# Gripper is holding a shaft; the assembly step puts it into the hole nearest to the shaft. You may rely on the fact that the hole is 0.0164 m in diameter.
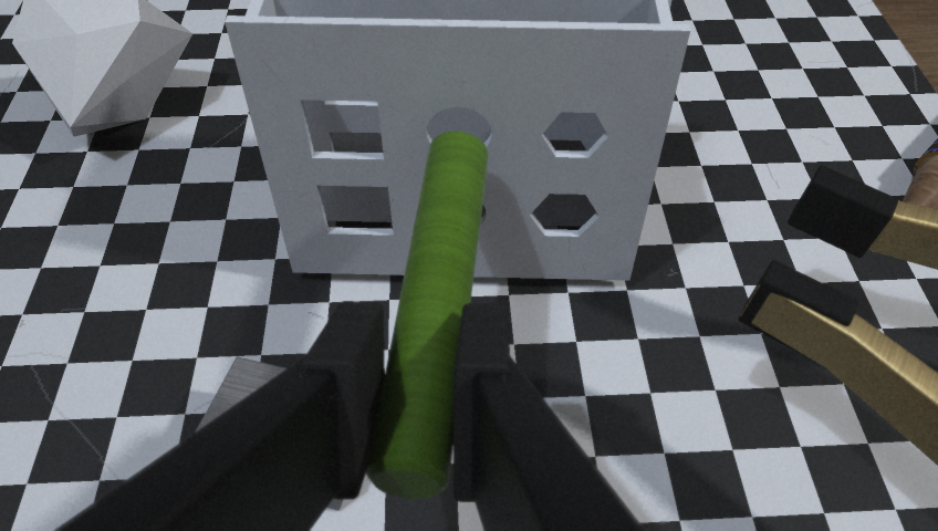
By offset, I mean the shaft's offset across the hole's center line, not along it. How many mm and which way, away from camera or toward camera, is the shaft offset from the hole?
1 mm away from the camera.

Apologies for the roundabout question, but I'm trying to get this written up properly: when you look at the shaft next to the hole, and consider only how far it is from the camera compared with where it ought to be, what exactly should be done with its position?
Move it closer to the camera

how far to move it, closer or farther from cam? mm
closer, 1 mm

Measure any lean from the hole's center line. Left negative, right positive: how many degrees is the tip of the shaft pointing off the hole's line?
3.8°

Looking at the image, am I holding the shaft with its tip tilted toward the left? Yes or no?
No

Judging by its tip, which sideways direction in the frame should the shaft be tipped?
Left
